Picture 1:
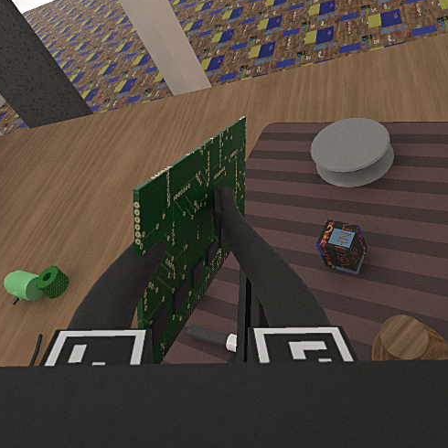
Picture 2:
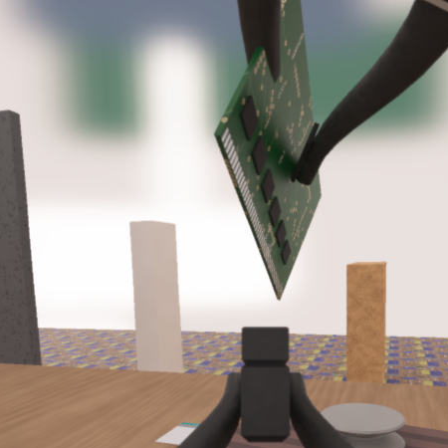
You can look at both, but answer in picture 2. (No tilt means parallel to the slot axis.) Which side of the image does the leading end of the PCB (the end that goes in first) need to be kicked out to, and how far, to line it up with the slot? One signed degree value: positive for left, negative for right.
-21°
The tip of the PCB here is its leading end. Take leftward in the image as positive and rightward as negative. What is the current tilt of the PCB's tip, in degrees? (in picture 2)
21°
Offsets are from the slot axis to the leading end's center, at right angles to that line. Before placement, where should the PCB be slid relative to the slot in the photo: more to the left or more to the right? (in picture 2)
It should be slid more to the right.
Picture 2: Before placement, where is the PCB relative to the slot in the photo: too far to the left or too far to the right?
It's too far to the left.
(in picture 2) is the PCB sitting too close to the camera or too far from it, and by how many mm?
too close to the camera, 2.1 mm
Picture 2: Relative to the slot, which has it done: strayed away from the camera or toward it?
toward
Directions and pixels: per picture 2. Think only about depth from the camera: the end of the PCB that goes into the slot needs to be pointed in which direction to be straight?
Away from the camera
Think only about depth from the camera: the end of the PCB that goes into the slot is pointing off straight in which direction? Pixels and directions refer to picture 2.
Toward the camera
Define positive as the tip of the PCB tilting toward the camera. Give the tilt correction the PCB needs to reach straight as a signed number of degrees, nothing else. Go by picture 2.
-9
